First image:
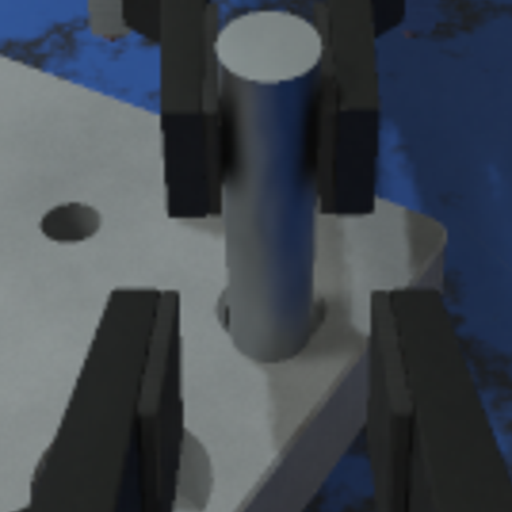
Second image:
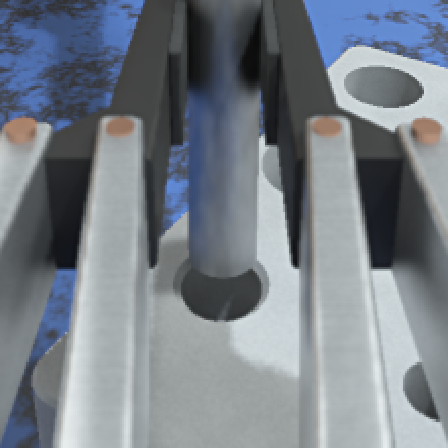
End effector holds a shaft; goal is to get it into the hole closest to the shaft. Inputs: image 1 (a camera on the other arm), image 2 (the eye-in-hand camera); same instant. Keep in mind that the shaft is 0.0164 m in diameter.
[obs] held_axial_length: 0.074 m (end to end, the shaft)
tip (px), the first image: (270, 328)
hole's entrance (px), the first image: (271, 308)
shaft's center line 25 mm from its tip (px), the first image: (270, 247)
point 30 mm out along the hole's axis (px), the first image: (271, 194)
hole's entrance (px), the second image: (221, 282)
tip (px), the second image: (222, 255)
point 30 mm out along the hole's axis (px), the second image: (221, 177)
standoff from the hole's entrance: 1 mm
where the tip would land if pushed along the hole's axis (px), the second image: (222, 259)
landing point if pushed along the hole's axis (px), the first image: (270, 333)

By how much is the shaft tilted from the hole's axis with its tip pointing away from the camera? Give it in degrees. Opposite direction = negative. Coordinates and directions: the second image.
-8

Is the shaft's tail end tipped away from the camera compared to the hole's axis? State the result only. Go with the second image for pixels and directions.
yes

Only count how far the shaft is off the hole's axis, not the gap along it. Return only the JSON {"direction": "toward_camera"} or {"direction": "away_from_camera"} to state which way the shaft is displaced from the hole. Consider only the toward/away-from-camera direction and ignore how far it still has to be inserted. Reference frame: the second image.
{"direction": "away_from_camera"}

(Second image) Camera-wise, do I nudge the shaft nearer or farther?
nearer
